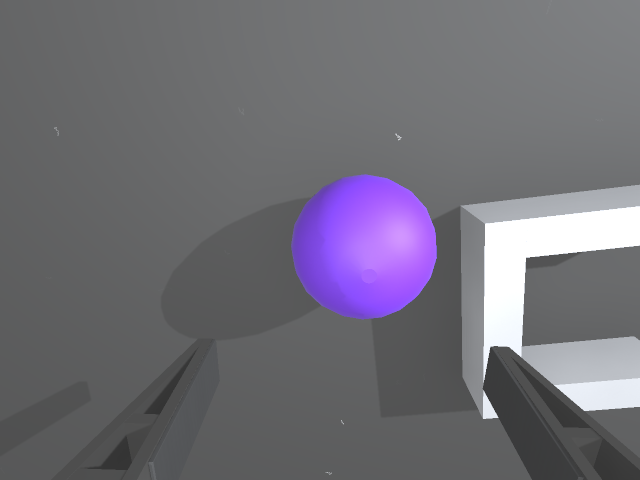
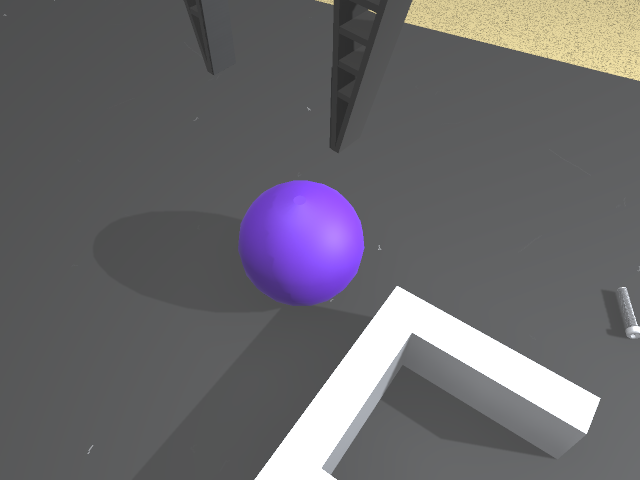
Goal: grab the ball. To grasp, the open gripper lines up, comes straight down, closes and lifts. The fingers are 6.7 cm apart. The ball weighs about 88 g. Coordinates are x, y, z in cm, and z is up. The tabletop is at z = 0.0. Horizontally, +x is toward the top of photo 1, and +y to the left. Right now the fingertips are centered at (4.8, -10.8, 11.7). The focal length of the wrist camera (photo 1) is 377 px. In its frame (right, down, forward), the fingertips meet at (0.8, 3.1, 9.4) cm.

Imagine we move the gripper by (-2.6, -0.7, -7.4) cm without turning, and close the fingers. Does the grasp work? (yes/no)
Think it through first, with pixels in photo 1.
Open fingertips: (284, 307) and (430, 311)
Their height above the table: 4.4 cm
Way in: clear.
The fingers overlap it by 1.5 cm from their tips.
They meet a corner or a slope.
That's too steep for friction to hold.
Answer: no

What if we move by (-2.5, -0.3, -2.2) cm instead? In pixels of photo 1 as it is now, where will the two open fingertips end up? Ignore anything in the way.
(251, 384) and (457, 390)

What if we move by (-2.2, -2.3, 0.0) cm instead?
(309, 430) and (561, 438)
